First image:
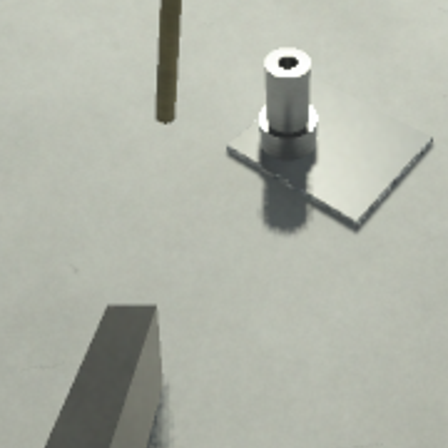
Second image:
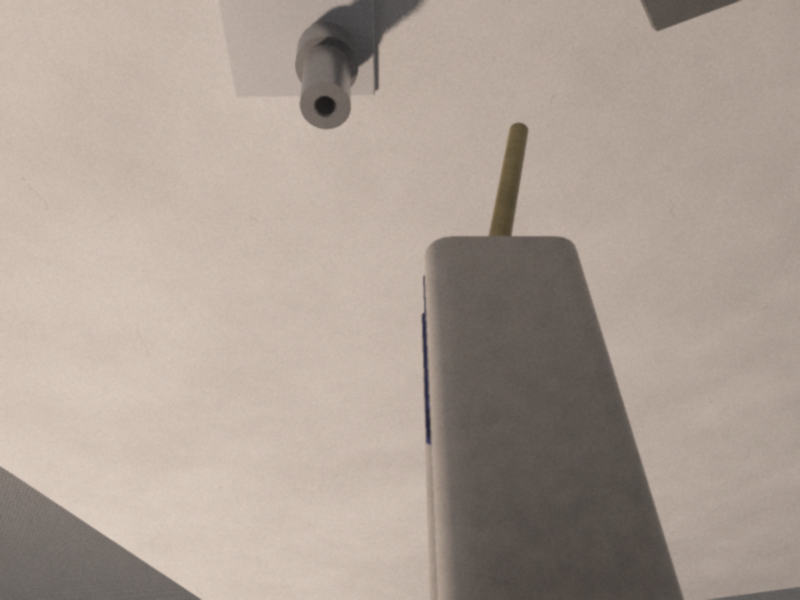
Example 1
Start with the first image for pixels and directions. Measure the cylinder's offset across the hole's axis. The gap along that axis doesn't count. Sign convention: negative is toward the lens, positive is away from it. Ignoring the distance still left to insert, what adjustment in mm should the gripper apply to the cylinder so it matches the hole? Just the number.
30

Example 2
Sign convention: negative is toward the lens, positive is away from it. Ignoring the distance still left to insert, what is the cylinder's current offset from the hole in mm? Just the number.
-30

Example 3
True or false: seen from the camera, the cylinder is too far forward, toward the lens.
True

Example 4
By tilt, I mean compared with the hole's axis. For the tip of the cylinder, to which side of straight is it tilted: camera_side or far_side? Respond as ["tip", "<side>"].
["tip", "camera_side"]

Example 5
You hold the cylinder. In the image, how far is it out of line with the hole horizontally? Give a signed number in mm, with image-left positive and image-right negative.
+28 mm

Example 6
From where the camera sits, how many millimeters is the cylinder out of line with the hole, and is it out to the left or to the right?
28 mm, to the left

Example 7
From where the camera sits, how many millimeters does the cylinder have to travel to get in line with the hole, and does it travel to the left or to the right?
28 mm, to the right

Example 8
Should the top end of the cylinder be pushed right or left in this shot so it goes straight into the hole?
Left.
